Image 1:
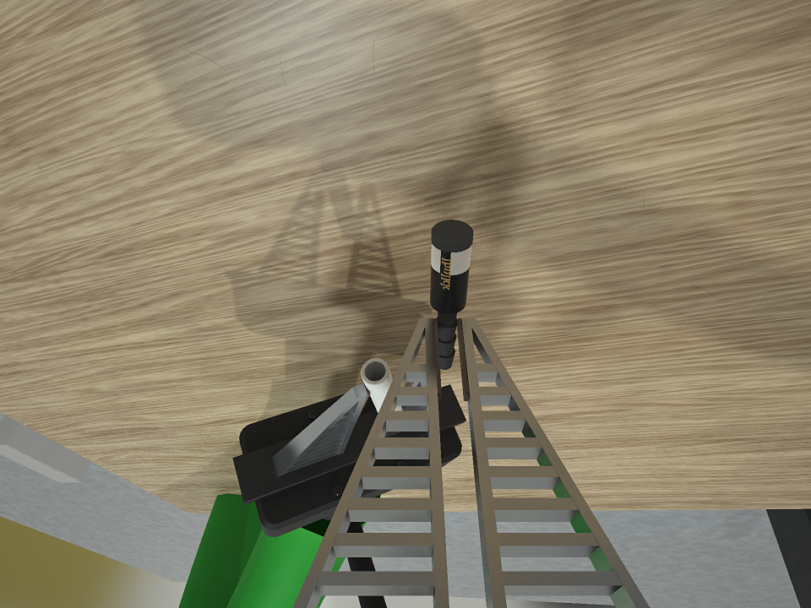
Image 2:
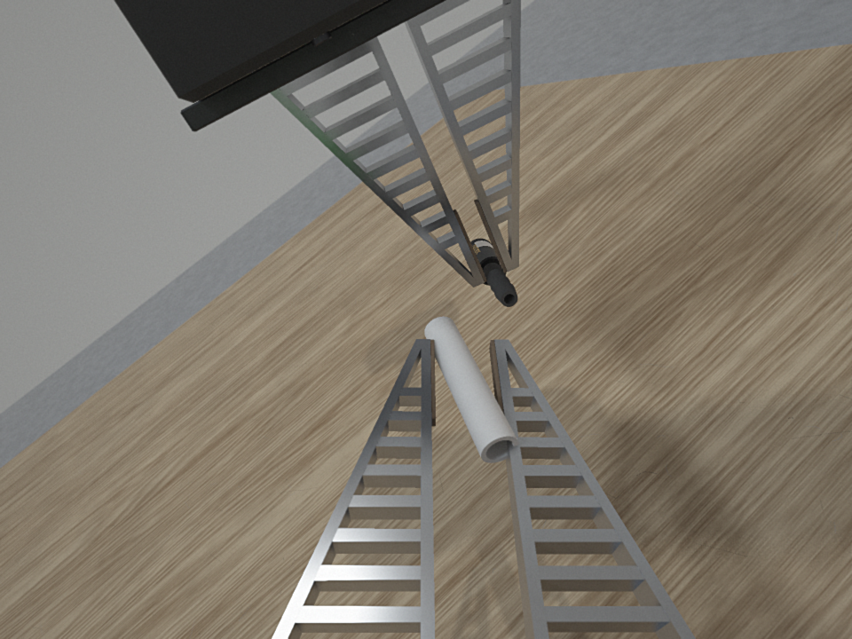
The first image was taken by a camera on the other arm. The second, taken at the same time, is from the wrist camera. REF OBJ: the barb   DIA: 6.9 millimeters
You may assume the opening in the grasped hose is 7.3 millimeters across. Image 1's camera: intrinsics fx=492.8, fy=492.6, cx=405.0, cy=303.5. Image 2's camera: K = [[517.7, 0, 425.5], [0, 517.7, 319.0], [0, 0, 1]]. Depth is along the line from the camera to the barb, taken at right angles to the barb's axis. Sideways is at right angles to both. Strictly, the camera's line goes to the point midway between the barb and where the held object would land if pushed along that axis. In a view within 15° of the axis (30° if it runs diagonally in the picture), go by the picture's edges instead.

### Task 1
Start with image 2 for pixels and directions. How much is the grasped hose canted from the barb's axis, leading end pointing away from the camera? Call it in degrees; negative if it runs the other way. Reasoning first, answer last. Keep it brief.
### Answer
If it were straight, the grasped hose would be seen about 25° from end-on
It's seen about 44° from end-on
Its tail end leans 44 - 25 = 19° away from the camera, so its leading end points towards the camera
Answer: -19
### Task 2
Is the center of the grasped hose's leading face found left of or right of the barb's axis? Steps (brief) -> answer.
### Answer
Leading end at (439, 328), barb at (509, 299)
Gap along the axis ≈ 1.8 mm
Pushed straight on, it lands at (438, 326)
Its miss has a component of 75.6 px left
Scale that way ≈ 3.17 px/mm
Offset = 75.6 / 3.17 = 23.8 mm
Answer: left
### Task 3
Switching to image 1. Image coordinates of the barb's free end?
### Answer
(444, 364)
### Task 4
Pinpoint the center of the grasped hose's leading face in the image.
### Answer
(375, 371)
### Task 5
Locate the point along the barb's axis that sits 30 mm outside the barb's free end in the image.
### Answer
(440, 416)
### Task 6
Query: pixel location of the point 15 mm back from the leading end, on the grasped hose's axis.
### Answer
(380, 386)
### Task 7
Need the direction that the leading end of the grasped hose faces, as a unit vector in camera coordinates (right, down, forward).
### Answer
[-0.09, -0.49, -0.86]
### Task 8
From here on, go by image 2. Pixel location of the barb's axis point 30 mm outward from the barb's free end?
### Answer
(535, 340)
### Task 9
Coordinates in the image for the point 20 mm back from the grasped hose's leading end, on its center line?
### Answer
(461, 372)
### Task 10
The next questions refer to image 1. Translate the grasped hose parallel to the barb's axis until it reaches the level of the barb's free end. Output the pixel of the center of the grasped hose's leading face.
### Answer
(374, 367)
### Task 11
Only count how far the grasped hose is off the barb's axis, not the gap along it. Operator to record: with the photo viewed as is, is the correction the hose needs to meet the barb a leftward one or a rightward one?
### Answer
Rightward
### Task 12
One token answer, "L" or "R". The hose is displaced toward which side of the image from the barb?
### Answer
L
